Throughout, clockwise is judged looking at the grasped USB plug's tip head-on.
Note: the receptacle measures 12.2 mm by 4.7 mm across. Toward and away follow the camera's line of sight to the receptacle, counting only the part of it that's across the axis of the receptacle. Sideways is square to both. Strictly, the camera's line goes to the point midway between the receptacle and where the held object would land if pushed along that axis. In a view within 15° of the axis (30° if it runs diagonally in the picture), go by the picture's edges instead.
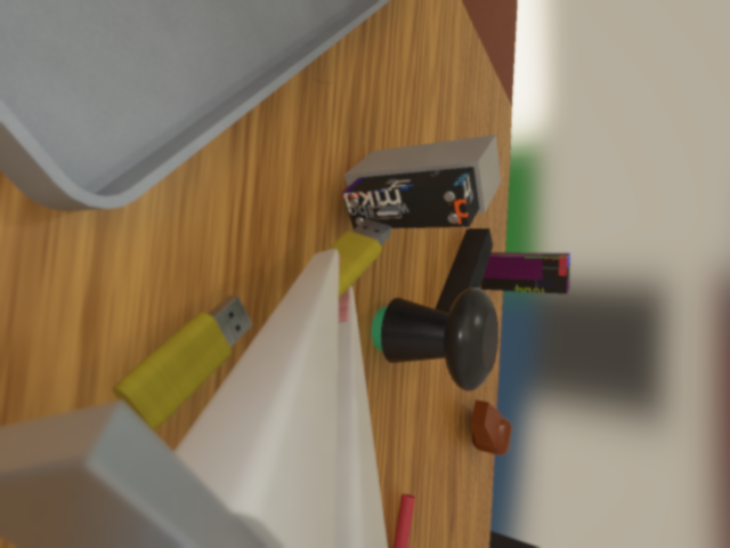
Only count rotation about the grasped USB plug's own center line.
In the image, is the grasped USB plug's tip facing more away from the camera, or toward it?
away
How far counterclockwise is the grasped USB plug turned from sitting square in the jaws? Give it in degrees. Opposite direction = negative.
15
